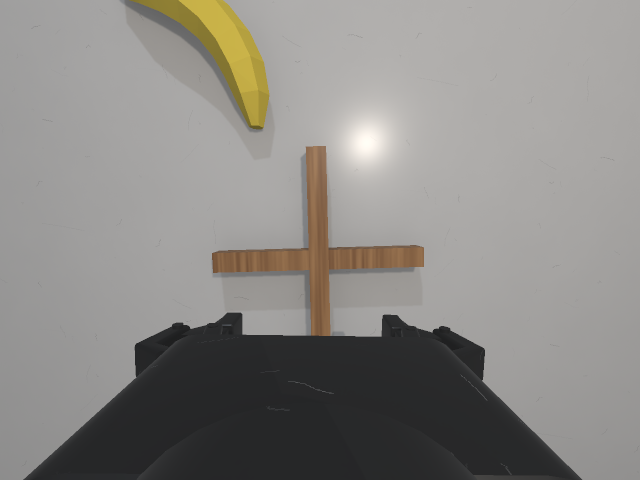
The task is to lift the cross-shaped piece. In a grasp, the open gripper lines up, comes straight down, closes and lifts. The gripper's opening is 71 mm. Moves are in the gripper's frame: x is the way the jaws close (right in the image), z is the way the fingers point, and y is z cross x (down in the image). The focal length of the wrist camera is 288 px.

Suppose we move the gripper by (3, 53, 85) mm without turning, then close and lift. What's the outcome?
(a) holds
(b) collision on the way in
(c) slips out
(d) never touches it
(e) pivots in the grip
a
